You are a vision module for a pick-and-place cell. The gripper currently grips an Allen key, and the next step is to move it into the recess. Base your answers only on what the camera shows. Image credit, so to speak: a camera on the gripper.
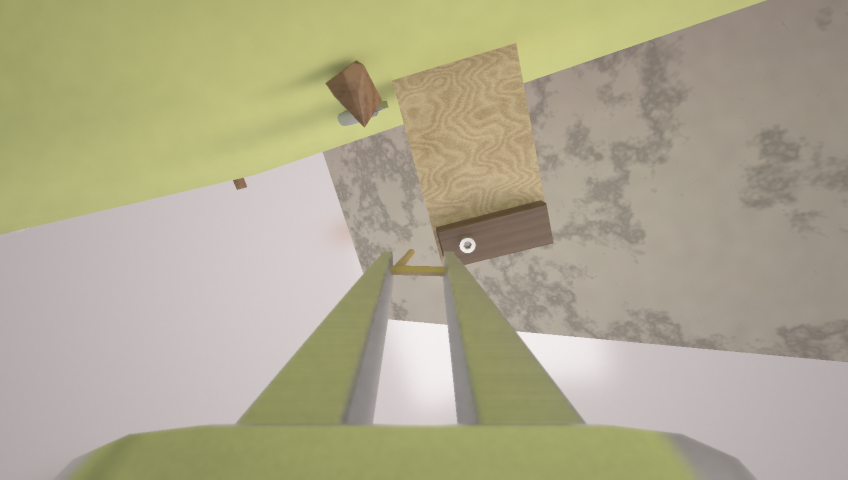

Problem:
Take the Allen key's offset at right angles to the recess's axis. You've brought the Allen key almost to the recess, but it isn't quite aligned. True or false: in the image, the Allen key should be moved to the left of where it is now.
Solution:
False
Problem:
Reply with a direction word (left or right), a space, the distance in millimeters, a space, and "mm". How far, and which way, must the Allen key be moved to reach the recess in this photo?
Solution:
right 31.9 mm
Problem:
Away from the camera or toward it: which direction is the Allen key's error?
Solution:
Toward the camera.
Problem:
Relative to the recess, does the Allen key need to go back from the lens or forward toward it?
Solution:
Back from the lens, 3.6 mm.
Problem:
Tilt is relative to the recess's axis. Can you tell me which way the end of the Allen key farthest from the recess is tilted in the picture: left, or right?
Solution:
Left
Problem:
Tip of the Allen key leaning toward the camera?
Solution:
No
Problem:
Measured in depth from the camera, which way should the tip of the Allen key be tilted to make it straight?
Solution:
Toward the camera
